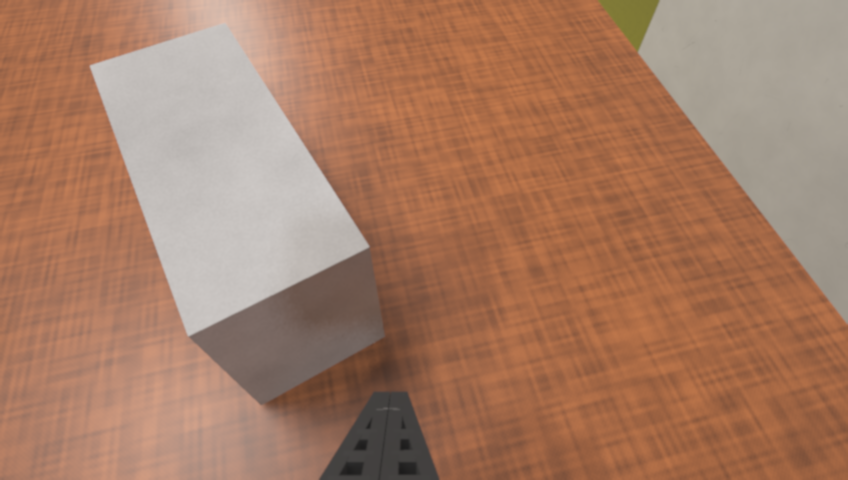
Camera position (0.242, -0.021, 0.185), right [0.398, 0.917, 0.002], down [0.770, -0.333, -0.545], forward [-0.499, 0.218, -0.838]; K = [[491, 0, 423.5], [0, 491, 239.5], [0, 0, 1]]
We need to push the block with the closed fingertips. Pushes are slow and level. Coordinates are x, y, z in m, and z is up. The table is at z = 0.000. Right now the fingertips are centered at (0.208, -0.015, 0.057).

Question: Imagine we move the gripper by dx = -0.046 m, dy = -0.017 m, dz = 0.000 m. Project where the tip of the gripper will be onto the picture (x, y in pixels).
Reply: (280, 278)

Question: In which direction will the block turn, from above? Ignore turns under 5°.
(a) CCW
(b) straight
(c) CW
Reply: b
